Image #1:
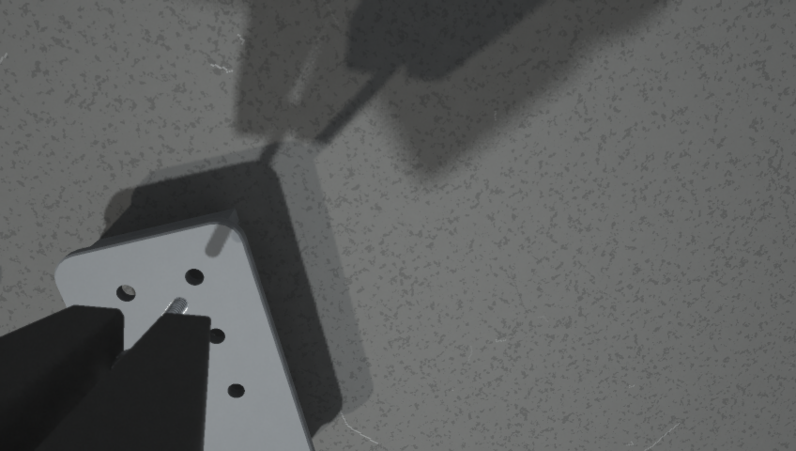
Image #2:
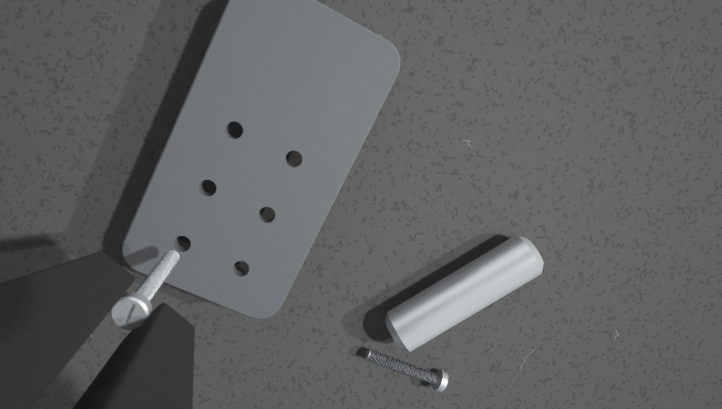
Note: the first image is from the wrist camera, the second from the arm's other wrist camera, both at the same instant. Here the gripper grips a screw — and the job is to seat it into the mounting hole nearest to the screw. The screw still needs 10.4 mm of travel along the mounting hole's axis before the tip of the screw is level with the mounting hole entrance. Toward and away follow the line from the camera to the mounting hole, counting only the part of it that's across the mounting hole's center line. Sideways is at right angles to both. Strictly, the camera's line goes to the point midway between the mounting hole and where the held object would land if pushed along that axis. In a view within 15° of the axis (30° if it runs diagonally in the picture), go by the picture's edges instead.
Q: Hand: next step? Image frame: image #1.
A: Swing the screw's tail end 2° right, pivoting on its tip. Shift the screw 0.7 mm toward the camera. Then slide it straight in.

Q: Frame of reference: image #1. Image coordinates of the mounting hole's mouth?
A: [194, 277]

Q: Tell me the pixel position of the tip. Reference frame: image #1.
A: [180, 304]

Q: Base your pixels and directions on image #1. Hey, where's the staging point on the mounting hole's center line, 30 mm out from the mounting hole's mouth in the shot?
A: [144, 359]

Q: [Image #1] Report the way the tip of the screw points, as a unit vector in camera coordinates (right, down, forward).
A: [-0.09, -0.26, 0.96]

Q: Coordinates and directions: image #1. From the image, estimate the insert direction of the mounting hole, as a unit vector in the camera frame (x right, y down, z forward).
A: [-0.11, -0.31, 0.95]

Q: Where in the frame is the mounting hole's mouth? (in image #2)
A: [182, 243]

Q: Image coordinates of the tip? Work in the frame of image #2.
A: [172, 256]

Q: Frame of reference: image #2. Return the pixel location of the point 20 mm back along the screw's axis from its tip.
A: [137, 302]

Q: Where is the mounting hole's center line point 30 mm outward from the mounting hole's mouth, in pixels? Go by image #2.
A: [135, 299]

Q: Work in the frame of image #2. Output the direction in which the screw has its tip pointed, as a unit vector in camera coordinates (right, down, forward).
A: [-0.09, -0.26, 0.96]

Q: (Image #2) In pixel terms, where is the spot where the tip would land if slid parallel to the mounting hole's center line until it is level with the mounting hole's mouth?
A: [184, 241]

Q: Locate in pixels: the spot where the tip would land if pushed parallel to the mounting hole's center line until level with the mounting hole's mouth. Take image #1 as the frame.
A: [194, 280]

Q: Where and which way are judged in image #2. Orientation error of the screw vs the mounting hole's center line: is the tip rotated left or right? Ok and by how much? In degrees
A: right, 1°

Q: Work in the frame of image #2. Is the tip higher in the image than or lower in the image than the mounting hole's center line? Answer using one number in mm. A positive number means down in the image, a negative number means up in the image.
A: -0.5
